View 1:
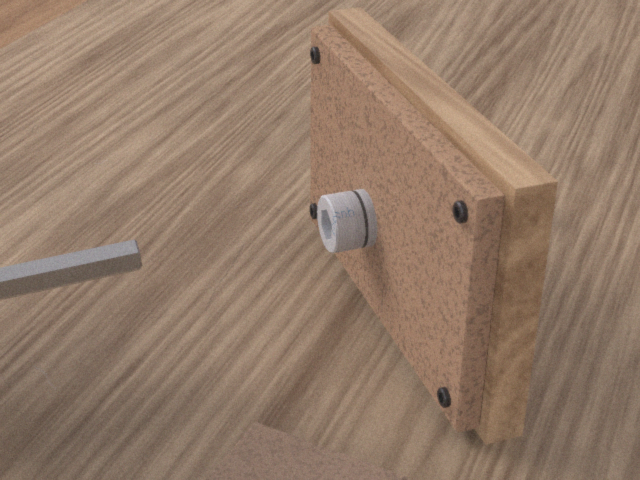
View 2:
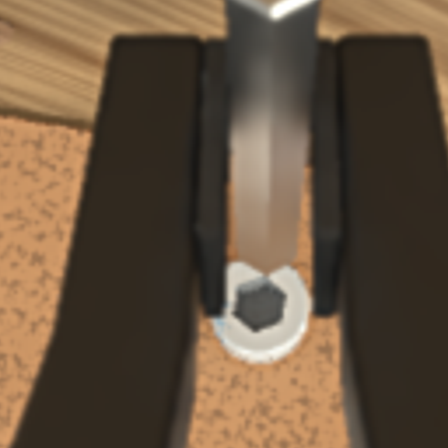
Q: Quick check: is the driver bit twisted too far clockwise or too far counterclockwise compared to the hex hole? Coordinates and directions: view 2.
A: counterclockwise
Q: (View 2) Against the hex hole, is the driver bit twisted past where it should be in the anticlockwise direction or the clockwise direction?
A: anticlockwise
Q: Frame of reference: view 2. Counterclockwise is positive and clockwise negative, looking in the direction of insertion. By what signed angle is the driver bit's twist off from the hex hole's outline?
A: +10°
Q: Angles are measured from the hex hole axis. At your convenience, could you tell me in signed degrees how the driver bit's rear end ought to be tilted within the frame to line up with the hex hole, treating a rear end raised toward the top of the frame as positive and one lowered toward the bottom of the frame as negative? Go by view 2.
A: -3°
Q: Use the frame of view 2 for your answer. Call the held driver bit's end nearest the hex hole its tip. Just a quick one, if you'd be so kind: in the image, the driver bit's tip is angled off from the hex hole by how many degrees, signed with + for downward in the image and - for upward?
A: +3°
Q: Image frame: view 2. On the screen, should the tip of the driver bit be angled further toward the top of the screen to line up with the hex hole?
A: Yes
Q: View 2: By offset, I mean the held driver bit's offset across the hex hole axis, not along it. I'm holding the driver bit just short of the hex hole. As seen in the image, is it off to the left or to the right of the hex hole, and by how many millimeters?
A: To the right, 1.3 mm
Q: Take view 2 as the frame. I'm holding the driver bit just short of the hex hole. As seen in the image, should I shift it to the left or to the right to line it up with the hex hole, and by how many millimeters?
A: To the left, 1.3 mm
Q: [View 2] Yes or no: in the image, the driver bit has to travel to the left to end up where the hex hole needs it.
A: Yes
